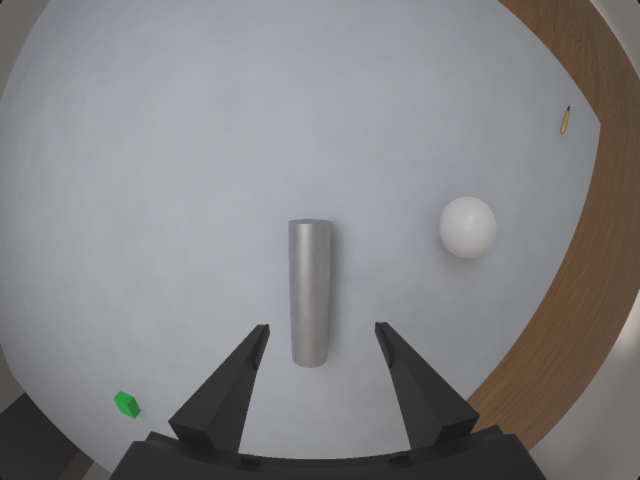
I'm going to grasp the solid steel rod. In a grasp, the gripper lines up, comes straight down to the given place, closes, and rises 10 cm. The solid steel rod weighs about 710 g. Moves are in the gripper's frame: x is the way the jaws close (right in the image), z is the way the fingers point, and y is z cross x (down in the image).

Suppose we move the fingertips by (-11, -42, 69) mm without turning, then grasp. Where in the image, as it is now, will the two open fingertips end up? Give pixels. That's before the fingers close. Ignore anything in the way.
(268, 230) and (342, 229)

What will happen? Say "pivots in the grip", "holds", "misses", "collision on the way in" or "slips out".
pivots in the grip

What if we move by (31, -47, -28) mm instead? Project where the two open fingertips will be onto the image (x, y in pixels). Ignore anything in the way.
(330, 255) and (467, 251)

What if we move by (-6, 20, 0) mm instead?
(264, 357) and (362, 356)
